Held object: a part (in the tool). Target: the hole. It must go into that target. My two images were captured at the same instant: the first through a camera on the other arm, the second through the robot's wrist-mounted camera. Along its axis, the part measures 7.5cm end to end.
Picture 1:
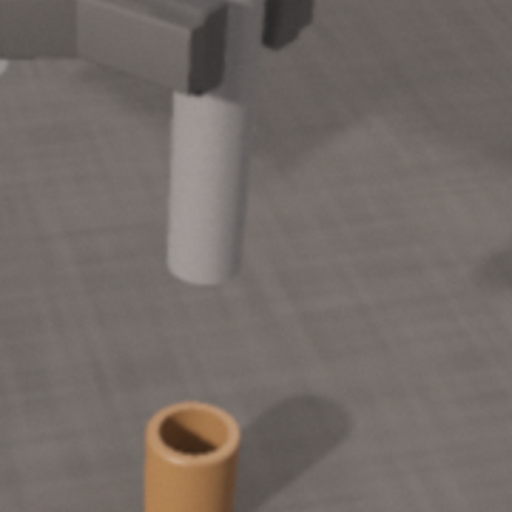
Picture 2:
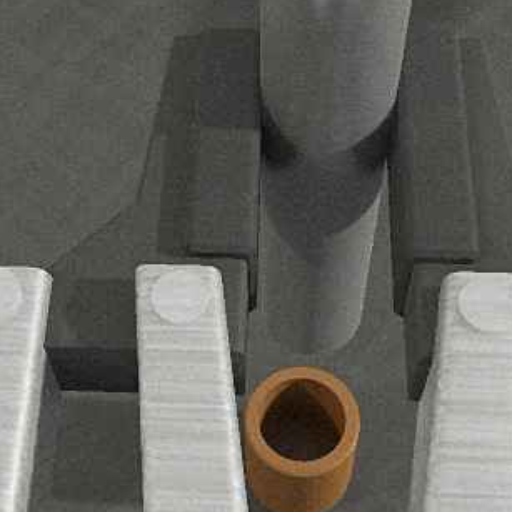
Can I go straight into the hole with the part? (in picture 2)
Yes. It's lined up and straight, so push it straight in.
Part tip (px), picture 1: (204,262)
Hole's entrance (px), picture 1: (193,431)
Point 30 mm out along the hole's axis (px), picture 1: (201,297)
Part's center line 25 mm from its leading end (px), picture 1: (213,120)
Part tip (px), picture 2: (311,309)
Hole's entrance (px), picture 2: (301,418)
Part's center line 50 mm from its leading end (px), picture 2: (330,58)
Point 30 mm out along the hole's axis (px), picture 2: (307,336)
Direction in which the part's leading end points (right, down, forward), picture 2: [0.03, 0.56, 0.83]
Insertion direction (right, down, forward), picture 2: [0.03, 0.56, 0.83]
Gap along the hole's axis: 37 mm
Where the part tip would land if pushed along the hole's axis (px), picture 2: (303,416)
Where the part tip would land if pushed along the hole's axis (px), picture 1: (194,433)
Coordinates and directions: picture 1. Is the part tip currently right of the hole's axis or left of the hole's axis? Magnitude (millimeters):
0 mm
